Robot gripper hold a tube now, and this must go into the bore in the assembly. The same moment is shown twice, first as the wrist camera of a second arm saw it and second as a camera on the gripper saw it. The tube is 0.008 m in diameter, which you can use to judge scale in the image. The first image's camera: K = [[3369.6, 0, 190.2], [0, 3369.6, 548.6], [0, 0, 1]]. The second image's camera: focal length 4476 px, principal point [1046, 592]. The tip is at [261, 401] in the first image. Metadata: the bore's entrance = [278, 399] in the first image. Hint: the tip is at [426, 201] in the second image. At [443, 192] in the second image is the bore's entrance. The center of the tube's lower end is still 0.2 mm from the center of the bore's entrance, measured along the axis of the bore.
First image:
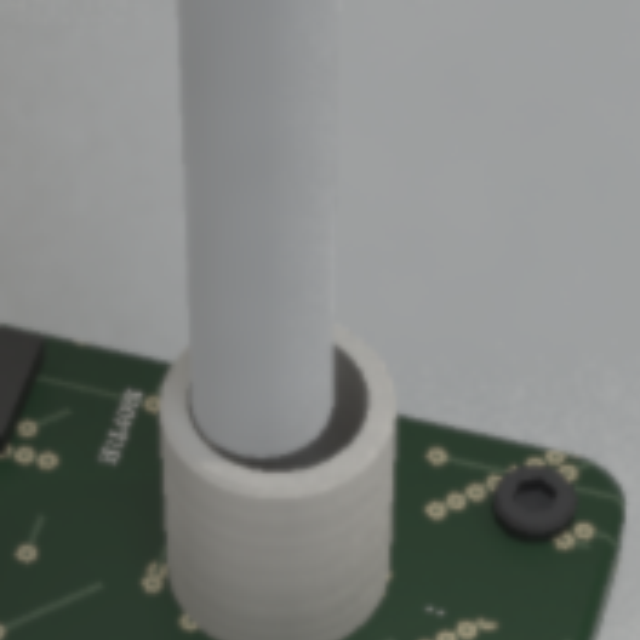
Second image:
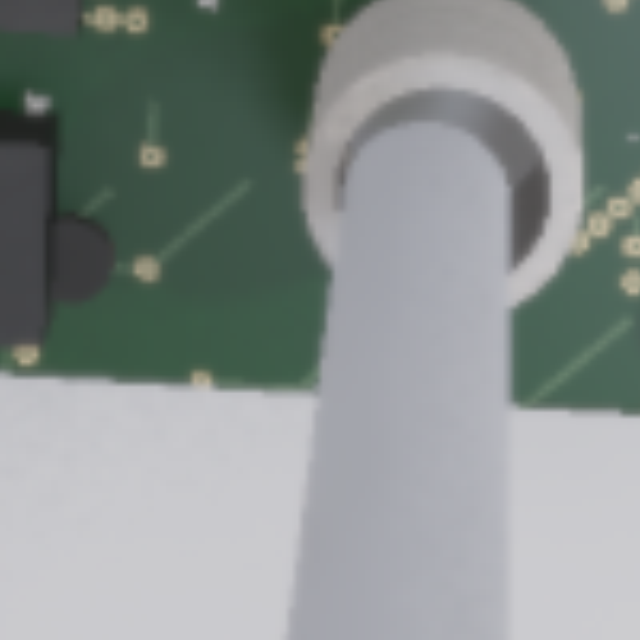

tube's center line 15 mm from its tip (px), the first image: [260, 229]
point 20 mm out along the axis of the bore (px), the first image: [277, 165]
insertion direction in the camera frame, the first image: [0.02, 0.57, 0.82]
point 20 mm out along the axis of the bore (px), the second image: [437, 311]
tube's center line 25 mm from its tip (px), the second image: [416, 354]
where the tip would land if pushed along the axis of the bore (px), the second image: [426, 201]
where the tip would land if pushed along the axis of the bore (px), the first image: [261, 402]
